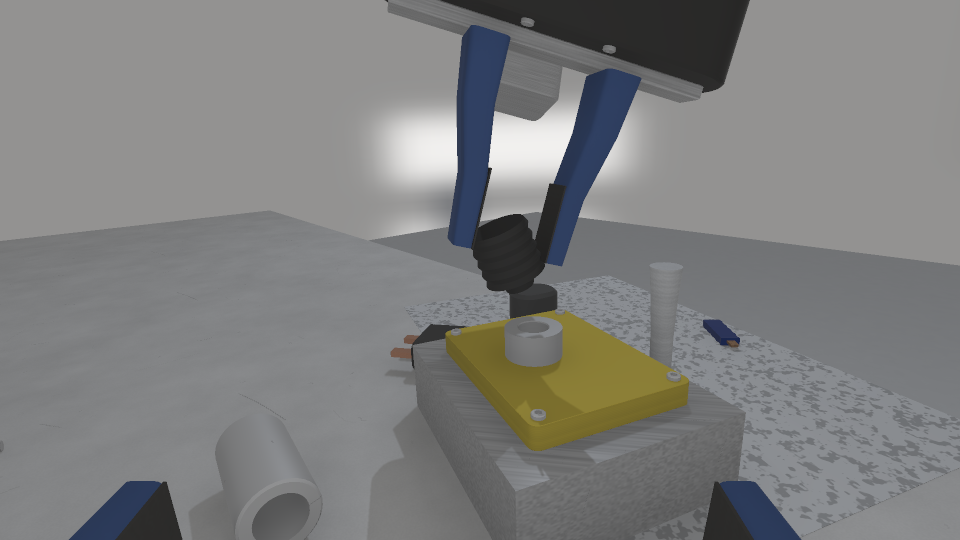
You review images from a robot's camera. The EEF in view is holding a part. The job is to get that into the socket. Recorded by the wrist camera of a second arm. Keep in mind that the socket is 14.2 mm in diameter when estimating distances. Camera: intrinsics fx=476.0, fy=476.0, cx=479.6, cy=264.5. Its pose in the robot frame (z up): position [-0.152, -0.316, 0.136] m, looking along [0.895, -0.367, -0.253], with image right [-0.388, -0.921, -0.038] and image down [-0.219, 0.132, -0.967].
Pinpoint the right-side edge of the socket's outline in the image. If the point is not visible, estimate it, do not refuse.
[548, 326]

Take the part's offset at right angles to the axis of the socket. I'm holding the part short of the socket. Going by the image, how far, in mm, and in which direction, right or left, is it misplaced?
5.7 mm, left

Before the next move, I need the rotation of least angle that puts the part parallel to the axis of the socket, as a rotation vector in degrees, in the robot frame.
[21, -3, 0]

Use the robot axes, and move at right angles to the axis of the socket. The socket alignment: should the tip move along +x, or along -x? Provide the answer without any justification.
-x

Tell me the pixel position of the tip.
[520, 286]

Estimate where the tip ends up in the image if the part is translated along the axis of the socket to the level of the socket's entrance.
[521, 327]

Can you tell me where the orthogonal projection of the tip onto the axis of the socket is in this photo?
[532, 285]

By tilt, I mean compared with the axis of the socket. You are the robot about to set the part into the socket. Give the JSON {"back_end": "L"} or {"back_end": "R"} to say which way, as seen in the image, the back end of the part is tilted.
{"back_end": "L"}

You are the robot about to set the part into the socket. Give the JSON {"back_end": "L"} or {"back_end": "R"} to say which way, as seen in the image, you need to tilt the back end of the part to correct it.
{"back_end": "R"}

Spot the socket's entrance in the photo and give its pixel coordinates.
[533, 326]

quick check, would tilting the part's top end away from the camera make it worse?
no

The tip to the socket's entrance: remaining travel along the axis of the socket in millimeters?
20.1 mm

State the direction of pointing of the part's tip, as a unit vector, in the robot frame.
[-0.05, -0.36, -0.93]

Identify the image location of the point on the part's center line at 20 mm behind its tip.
[504, 247]

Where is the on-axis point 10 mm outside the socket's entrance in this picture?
[533, 306]

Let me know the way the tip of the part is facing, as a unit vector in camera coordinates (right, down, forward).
[0.38, 0.86, 0.33]
